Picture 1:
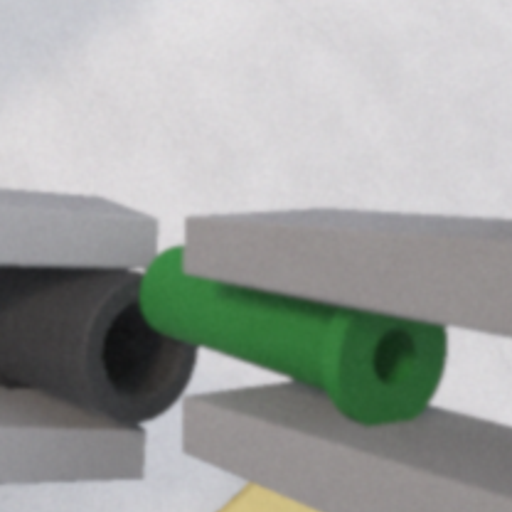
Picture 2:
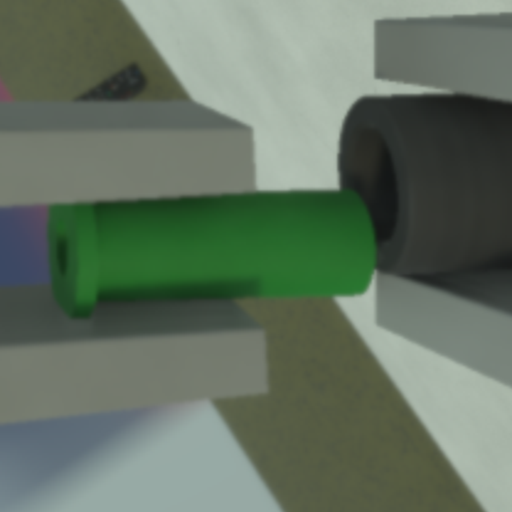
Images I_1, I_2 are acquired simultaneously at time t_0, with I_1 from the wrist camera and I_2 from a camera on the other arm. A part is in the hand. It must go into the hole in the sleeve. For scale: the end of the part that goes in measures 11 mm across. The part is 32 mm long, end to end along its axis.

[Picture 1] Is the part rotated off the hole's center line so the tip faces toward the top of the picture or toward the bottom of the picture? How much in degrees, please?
2.4° up

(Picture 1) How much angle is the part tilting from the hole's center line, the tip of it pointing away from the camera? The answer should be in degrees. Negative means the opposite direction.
+1.0
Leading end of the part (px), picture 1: (177, 290)
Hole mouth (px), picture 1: (143, 349)
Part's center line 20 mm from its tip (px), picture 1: (304, 329)
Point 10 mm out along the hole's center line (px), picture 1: (204, 368)
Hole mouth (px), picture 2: (371, 184)
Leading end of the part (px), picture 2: (351, 242)
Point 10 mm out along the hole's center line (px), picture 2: (276, 188)
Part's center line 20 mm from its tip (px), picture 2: (169, 245)
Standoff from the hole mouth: 0.4 mm
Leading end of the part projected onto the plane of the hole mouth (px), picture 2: (355, 241)
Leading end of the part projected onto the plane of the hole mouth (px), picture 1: (174, 289)

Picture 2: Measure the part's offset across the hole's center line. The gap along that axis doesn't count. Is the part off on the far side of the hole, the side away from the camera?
Yes
